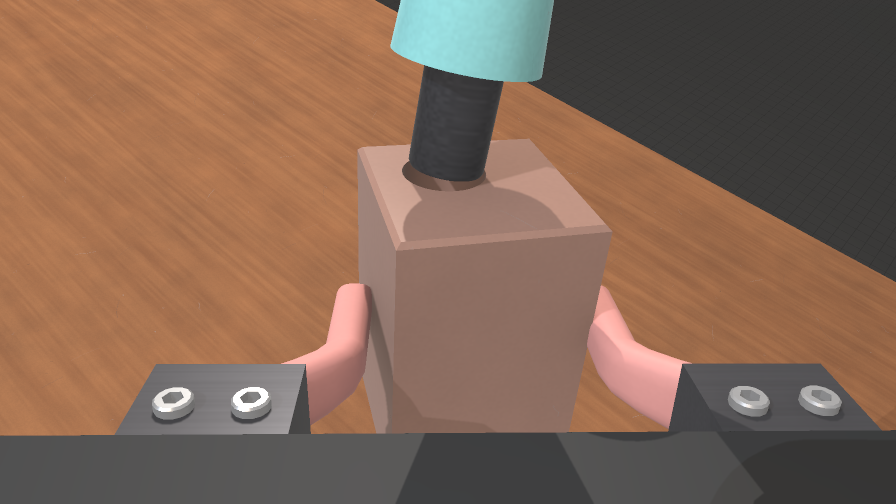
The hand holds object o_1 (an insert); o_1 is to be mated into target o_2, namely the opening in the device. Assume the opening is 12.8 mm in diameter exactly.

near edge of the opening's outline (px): (442, 191)
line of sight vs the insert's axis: 71.0 degrees
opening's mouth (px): (444, 172)

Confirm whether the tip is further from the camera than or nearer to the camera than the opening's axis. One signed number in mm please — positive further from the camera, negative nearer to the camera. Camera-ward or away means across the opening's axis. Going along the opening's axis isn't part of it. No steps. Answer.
-1

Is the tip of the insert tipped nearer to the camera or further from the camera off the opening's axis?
nearer

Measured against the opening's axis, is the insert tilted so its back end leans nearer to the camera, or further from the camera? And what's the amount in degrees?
5.8 degrees further
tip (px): (445, 167)

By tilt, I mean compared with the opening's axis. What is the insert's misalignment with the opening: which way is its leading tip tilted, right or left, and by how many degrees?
Left, 7.0 degrees

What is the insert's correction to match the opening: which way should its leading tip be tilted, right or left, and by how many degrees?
Right, 7.0 degrees

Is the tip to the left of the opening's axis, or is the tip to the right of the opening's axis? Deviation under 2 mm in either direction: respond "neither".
neither

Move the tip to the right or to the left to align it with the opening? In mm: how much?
0 mm
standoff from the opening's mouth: 1 mm
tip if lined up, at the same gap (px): (444, 165)
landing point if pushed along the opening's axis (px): (445, 173)
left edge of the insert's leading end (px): (410, 160)
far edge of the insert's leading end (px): (446, 155)
